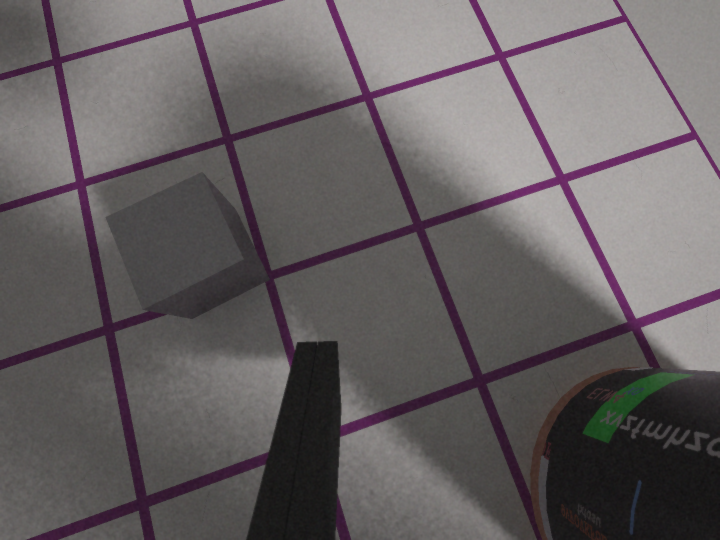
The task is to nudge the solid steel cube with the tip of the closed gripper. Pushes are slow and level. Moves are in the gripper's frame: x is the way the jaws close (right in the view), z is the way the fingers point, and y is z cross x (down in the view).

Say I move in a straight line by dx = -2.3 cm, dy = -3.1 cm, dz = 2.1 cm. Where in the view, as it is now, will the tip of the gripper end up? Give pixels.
(227, 226)

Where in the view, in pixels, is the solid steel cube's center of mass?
(196, 251)

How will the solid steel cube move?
It slides, and turns counterclockwise by about 40° (seen from above).

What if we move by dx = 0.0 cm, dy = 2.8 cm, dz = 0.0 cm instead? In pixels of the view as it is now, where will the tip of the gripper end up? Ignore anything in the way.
(327, 462)

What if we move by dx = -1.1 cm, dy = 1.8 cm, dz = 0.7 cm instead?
(287, 416)
